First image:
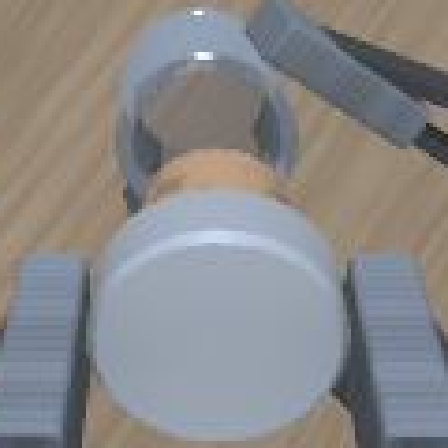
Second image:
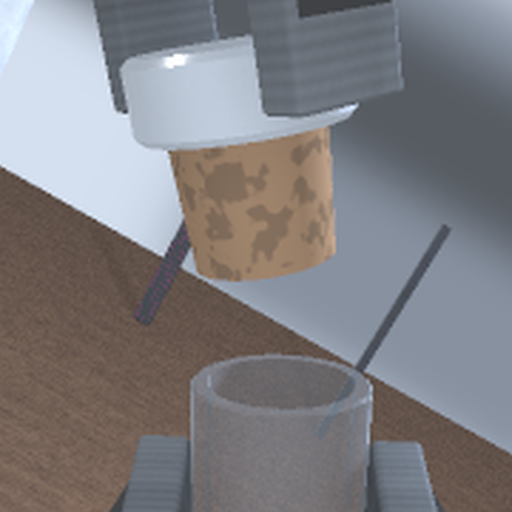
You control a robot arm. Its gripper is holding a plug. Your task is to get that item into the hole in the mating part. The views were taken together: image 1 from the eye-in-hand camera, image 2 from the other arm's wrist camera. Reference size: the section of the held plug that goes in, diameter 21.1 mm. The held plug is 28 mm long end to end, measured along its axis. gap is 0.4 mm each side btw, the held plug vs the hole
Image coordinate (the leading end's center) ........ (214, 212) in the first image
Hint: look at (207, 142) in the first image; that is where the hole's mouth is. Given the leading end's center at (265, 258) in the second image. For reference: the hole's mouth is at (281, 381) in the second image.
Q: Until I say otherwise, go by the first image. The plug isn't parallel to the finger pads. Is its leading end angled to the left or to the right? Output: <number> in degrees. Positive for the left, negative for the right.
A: 0
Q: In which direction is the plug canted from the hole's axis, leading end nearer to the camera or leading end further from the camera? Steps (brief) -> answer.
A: Leading end at (214, 212)
20 mm back along its center line: (216, 302)
If it were straight, that would be at (224, 276)
The difference has a component of 25.5 px further from the camera
At about 7.78 px/mm, that's 25.5 / 7.78 = 3.3 mm
Its rear end leans asin(3.3 / 20) = 9° that way, so its leading end points nearer to the camera
So: Nearer
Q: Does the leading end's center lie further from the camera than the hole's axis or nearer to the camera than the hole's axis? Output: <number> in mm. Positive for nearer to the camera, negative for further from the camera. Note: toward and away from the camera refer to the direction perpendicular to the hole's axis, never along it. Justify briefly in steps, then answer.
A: The first image: leading end at (214, 212), hole at (207, 142)
The second image: leading end at (265, 258), hole at (281, 381)
Let g be the gap along the axis, d the offset away from the first image's camera, and s the offset to the right in the first image
s ≈ -0.5 mm
In the first image it looks 9.2 mm out along the axis: 0.32 g + 0.95 d = 9.2
In the second image it looks 17.0 mm out along the axis: 0.94 g - 0.24 d - 0.24 s = 17.0
Solving: g = 18.8 mm, d = 3.3 mm
So: -3.3
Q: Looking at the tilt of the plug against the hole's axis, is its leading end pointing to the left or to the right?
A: Right
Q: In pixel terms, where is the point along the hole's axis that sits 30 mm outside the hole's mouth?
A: (219, 220)
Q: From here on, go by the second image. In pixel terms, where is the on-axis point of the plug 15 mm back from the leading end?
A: (249, 149)
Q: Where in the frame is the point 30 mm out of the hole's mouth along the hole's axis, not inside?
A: (287, 175)
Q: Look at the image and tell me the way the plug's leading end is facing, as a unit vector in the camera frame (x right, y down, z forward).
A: [0.15, 0.91, 0.38]
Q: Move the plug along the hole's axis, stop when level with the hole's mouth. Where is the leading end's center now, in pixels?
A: (262, 385)
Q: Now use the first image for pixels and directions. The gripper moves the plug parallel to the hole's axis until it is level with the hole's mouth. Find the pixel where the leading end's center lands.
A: (207, 164)
